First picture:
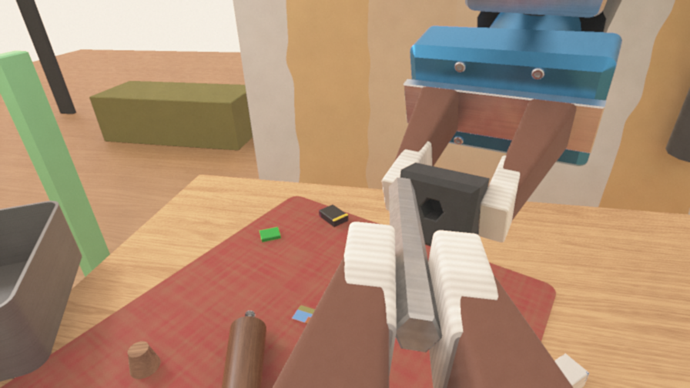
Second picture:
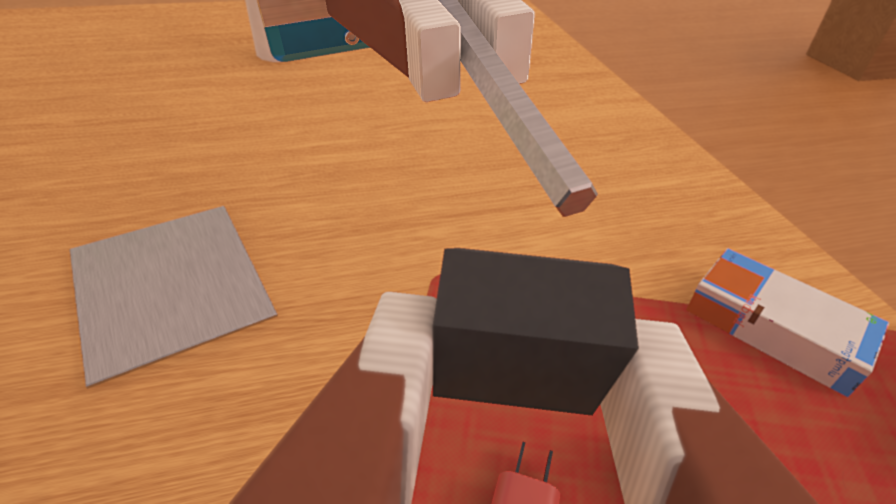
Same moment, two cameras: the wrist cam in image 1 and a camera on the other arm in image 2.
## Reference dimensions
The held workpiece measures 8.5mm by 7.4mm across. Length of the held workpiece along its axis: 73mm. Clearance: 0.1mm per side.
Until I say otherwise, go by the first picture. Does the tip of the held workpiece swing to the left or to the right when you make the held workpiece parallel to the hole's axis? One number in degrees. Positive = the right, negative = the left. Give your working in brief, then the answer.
Tip at (401, 188)
50 mm back along its center line: (409, 264)
If it were straight, that would be at (314, 239)
The difference has a component of 87.6 px to the right
At about 4.0 px/mm, that's 87.6 / 4.0 = 21.9 mm
Its back end leans asin(21.9 / 50) = 26° that way, so its tip points to the left
Answer: 26
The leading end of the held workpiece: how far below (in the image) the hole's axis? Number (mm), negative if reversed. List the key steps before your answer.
Tip at (401, 188), hole at (431, 209)
Gap along the axis ≈ 12.6 mm
Pushed straight in, it lands at (415, 179)
Its miss has a component of 27.3 px toward the top of the picture
Scale that way ≈ 2.66 px/mm
Offset = 27.3 / 2.66 = 10.3 mm
Answer: -10.3
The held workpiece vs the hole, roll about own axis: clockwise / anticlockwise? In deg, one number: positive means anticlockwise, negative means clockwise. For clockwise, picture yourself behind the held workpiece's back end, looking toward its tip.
-3
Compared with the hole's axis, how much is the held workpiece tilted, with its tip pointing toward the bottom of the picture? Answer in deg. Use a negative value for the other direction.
-3
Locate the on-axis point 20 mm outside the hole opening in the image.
(409, 227)
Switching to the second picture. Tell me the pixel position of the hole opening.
(526, 287)
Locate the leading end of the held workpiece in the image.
(578, 202)
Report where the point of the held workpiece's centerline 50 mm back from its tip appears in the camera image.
(474, 52)
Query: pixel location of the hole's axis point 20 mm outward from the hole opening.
(529, 204)
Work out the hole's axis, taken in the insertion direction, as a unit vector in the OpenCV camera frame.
[-0.11, 0.79, -0.60]
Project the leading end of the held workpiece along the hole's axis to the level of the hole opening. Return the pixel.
(580, 259)
